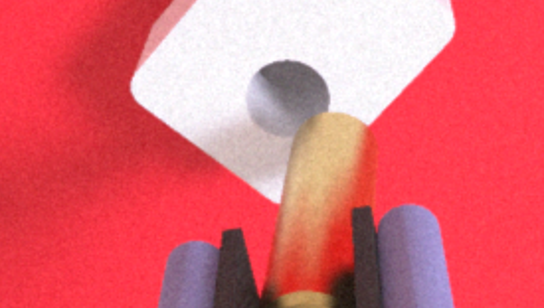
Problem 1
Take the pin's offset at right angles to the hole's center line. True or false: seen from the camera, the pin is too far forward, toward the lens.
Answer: False
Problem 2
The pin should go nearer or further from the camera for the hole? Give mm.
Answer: Nearer, 2.6 mm.
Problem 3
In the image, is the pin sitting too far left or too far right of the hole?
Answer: Right
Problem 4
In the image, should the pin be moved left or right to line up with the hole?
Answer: Left
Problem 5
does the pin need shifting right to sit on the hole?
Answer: no
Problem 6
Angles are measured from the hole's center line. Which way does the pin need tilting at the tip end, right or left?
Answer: Left
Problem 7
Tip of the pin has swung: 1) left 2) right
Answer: 2
